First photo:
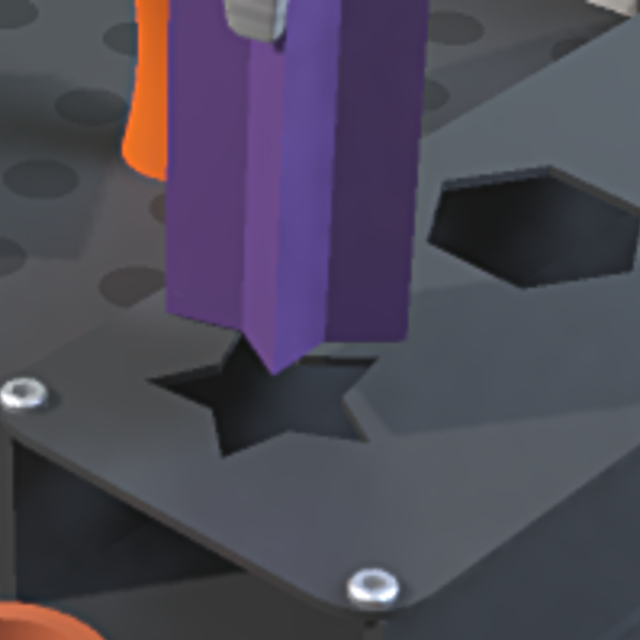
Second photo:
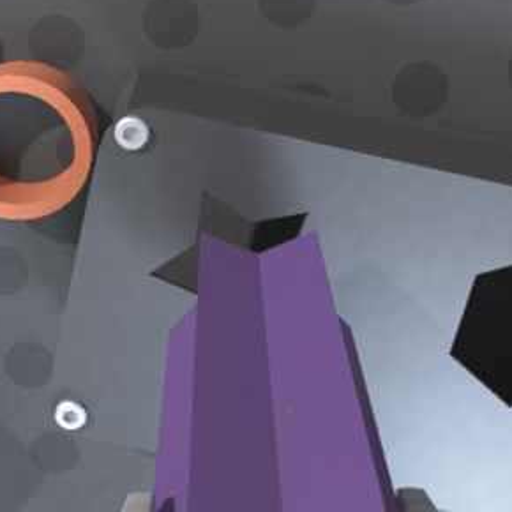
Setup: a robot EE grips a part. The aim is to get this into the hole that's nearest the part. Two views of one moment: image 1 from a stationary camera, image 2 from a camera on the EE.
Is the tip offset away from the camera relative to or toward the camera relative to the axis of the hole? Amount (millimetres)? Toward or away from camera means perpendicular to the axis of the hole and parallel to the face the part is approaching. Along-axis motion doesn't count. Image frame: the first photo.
2.8 mm away
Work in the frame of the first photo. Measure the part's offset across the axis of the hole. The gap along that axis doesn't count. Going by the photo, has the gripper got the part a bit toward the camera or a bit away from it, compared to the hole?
A bit away from the camera, 2.8 mm.
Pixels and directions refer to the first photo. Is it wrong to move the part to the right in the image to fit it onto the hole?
Yes
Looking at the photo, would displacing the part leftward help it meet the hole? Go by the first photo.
Yes
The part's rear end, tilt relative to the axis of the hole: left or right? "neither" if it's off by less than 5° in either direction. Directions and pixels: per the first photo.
neither
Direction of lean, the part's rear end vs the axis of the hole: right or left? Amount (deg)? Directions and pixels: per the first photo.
0°
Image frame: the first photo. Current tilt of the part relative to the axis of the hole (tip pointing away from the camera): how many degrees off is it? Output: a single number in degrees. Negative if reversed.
0
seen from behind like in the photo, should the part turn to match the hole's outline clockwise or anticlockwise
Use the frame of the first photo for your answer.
clockwise
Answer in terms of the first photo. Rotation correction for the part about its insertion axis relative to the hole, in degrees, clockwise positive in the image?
+14
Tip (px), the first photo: (291, 311)
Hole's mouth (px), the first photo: (272, 391)
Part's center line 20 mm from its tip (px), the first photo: (296, 184)
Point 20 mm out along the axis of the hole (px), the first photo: (276, 267)
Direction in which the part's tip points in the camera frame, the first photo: [-0.10, 0.75, 0.65]
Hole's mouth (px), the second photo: (238, 267)
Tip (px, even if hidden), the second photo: (259, 299)
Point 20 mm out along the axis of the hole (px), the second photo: (241, 320)
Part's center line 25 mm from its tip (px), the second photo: (265, 379)
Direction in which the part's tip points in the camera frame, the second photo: [0.01, -0.27, 0.96]
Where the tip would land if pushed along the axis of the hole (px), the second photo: (256, 270)
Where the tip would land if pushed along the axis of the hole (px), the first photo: (288, 380)
